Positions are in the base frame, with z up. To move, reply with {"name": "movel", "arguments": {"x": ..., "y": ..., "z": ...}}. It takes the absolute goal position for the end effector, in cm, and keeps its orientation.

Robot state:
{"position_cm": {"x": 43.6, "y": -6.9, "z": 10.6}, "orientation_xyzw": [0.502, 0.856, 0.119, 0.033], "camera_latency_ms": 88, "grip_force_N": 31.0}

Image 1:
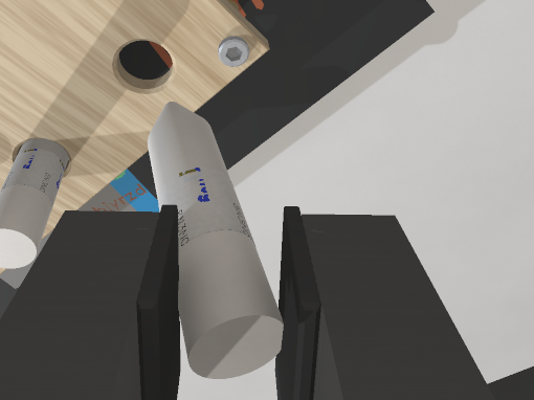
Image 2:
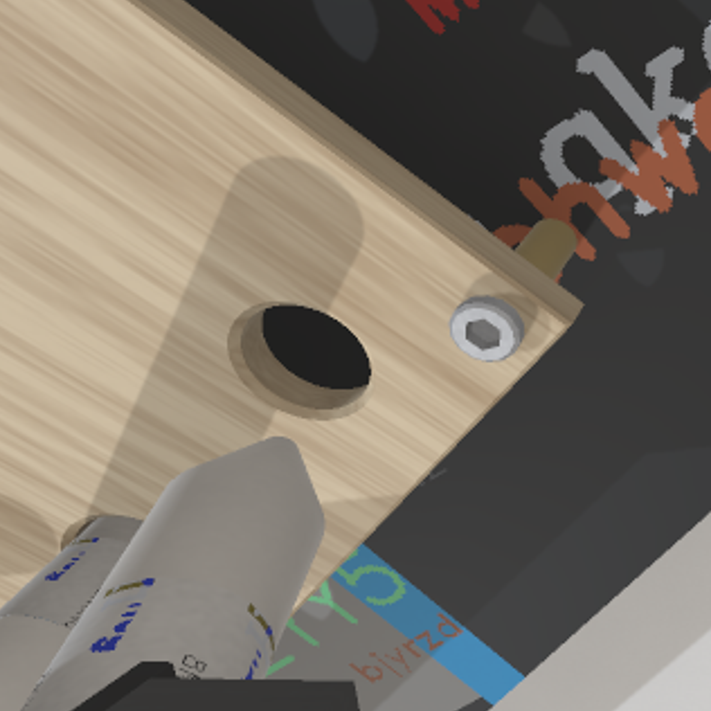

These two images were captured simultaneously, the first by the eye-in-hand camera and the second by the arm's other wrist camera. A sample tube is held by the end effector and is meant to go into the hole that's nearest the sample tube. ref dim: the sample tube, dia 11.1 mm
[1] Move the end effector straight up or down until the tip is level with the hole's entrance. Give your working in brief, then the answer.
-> Now at {"x": 43.6, "y": -6.9, "z": 10.6}
Move by {"x": 0.0, "y": 0.0, "z": -1.7}
x: 43.6 + 0.0 = 43.6
y: -6.9 + 0.0 = -6.9
z: 10.6 - 1.7 = 8.9
Answer: {"name": "movel", "arguments": {"x": 43.6, "y": -6.9, "z": 8.9}}
